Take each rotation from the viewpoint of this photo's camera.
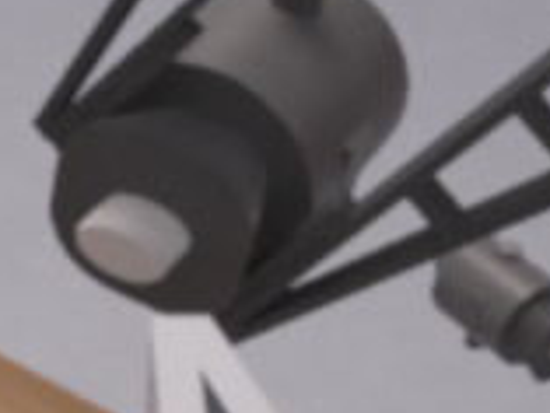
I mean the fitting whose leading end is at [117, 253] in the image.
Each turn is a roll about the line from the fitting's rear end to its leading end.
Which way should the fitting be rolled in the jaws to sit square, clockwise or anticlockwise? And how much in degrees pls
Clockwise, 30°
